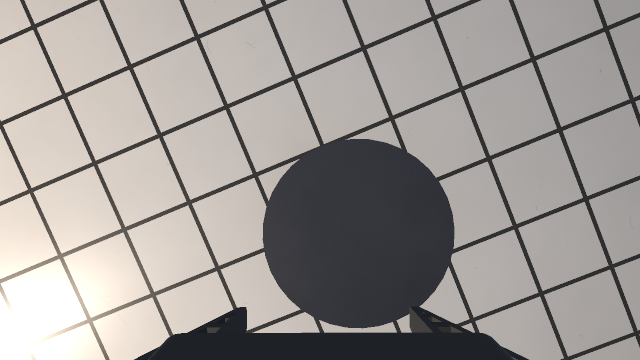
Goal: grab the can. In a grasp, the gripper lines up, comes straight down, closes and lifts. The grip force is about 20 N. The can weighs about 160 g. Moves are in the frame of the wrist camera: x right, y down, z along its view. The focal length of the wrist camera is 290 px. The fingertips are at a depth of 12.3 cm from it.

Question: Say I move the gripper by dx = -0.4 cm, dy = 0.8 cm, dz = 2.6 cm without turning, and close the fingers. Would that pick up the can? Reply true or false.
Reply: false
